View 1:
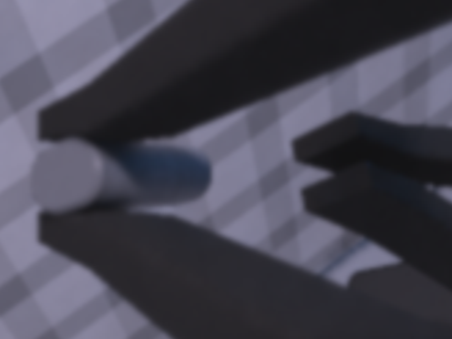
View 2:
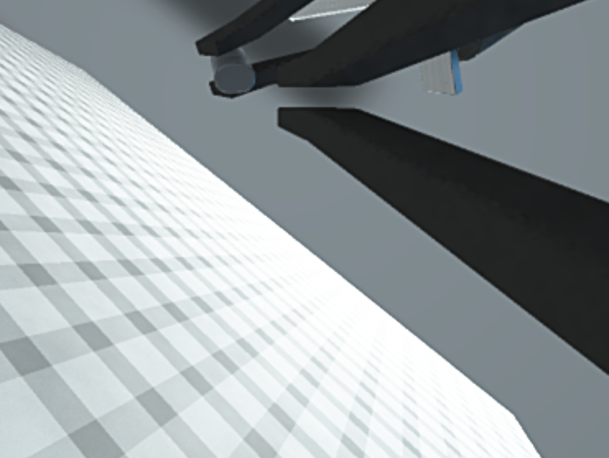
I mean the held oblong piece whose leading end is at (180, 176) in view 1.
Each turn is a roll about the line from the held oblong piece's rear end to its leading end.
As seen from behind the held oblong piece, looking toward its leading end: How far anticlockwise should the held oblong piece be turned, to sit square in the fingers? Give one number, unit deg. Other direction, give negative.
-15.1
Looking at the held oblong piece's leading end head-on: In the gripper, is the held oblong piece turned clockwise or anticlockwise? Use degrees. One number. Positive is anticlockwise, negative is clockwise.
-15.1
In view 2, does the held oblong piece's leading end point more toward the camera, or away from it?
Toward
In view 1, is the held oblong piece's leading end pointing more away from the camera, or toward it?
Away
